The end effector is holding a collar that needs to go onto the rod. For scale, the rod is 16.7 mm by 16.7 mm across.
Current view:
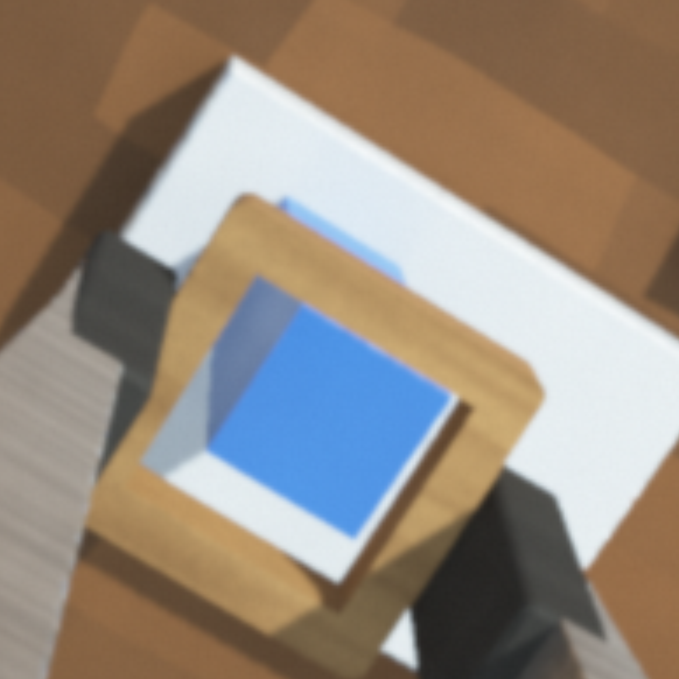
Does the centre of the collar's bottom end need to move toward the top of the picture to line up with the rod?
no
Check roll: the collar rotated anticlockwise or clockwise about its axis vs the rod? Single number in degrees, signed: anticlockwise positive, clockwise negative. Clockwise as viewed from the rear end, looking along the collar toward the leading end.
1
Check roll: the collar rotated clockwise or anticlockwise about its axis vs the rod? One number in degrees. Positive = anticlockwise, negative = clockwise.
1
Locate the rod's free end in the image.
(328, 425)
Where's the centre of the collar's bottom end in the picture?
(300, 423)
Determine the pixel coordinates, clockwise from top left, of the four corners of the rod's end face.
(302, 305), (452, 398), (354, 541), (205, 452)
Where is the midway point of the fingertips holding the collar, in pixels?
(293, 431)
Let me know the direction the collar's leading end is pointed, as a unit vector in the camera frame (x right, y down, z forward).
[0.01, -0.10, 1.00]
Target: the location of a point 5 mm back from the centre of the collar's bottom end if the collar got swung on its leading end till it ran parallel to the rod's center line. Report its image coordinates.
(302, 443)
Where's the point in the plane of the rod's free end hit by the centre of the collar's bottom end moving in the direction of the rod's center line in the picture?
(287, 308)
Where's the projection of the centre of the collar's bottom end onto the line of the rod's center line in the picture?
(351, 566)
